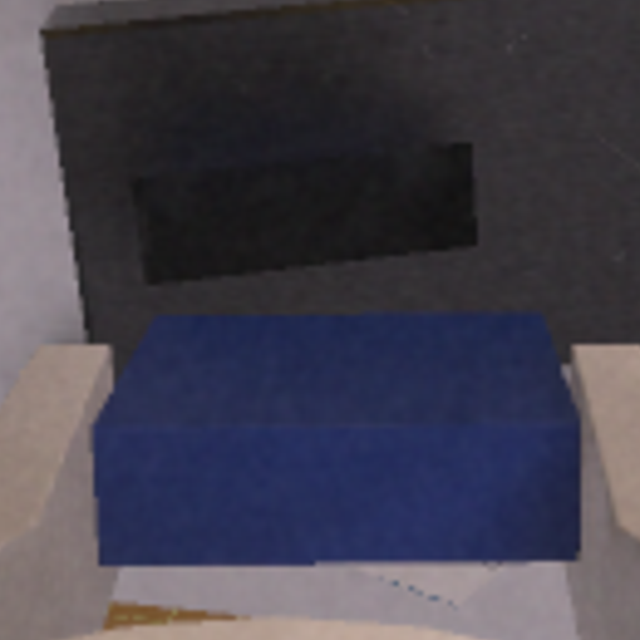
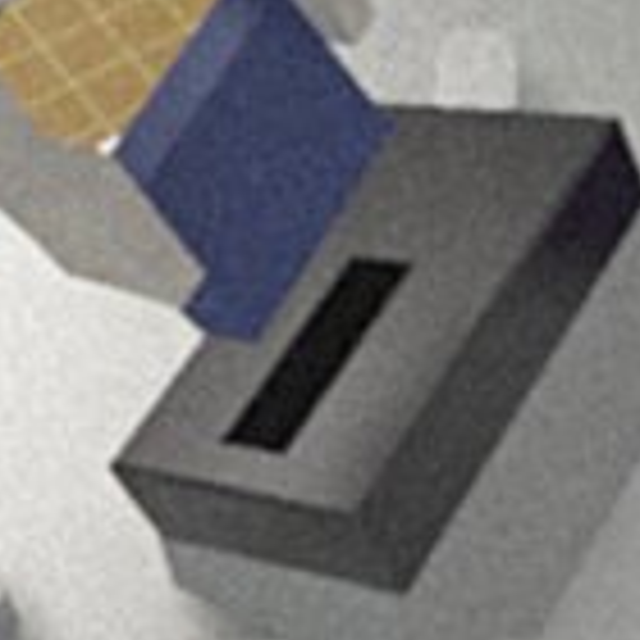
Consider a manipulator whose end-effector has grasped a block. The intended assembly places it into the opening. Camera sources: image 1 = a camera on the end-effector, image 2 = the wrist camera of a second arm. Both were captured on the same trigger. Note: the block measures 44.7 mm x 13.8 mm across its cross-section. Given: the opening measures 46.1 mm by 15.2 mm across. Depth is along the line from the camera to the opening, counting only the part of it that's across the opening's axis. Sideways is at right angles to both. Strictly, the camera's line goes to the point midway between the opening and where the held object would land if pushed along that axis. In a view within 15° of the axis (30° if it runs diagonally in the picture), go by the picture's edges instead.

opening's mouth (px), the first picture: (308, 213)
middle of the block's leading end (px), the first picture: (349, 370)
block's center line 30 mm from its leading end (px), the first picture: (338, 480)
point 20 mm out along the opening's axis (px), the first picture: (320, 264)
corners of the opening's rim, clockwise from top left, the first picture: (130, 179), (471, 141), (478, 246), (144, 286)
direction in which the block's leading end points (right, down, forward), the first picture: [0.00, -0.18, 0.98]
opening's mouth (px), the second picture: (319, 350)
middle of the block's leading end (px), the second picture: (299, 230)
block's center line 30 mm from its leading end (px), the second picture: (191, 108)
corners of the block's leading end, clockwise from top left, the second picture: (337, 125), (395, 128), (258, 345), (200, 335)
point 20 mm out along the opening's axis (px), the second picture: (271, 271)
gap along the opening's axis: 29 mm
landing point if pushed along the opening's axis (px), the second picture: (369, 350)
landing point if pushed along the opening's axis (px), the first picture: (328, 280)
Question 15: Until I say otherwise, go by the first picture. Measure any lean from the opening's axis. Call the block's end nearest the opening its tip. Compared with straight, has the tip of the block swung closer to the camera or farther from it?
farther
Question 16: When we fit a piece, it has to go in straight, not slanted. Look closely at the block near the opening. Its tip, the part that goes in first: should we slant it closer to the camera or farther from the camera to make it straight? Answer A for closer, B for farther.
A
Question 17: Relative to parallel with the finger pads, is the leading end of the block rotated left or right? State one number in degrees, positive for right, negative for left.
0
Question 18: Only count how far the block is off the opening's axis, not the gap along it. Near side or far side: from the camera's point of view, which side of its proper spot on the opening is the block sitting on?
Far side
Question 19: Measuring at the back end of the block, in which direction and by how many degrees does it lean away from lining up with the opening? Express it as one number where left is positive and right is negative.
+7°
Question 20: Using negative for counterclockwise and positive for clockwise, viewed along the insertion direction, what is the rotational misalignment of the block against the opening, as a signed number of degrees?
+4°
